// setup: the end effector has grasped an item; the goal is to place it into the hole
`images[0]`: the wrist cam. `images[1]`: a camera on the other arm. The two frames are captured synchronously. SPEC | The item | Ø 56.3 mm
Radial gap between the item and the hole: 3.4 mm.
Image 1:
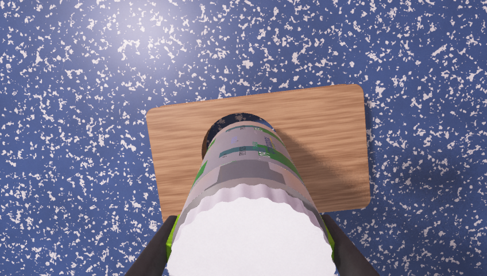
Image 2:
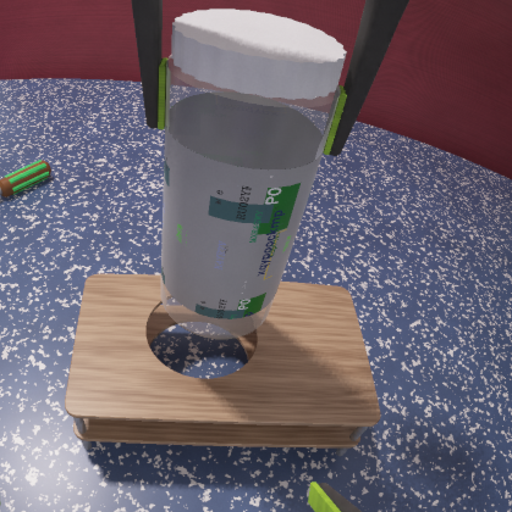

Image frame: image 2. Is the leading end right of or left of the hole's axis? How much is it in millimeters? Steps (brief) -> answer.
Leading end at [215, 295], hole at [202, 330]
Gap along the axis ≈ 29.3 mm
Pushed straight in, it lands at [210, 330]
Its miss has a component of 7.8 px right
Scale that way ≈ 1.79 px/mm
Offset = 7.8 / 1.79 = 4.4 mm
So: right, 4.4 mm
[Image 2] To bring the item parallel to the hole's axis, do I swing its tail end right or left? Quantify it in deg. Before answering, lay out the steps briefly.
Leading end at [215, 295]
50 mm back along its center line: [229, 222]
If it were straight, that would be at [227, 218]
The difference has a component of 2.4 px right
At about 2.36 px/mm, that's 2.4 / 2.36 = 1.0 mm
Its tail end leans asin(1.0 / 50) = 1° that way, so its leading end points left
So: left, 1°
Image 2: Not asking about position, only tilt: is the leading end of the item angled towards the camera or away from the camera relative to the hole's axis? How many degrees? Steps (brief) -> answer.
If it were straight, the item would be seen about 43° from end-on
It's seen about 40° from end-on
Its tail end leans 43 - 40 = 3° towards the camera, so its leading end points away from the camera
So: away, 3°
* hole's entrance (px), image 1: [241, 153]
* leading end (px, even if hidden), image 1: [246, 160]
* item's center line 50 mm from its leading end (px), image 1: [247, 184]
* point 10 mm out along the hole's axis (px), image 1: [241, 155]
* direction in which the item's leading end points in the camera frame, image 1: [0.00, -0.21, 0.98]
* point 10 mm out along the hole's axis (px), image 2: [203, 319]
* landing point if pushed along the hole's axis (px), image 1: [247, 152]
